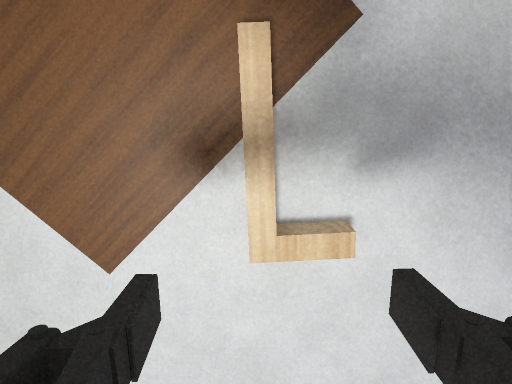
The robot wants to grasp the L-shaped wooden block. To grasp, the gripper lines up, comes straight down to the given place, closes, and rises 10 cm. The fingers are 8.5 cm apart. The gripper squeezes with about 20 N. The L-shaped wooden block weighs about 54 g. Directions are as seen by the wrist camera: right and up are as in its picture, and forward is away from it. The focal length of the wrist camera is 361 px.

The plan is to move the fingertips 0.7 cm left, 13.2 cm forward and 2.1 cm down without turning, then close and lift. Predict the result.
The fingers miss it, and close on air.
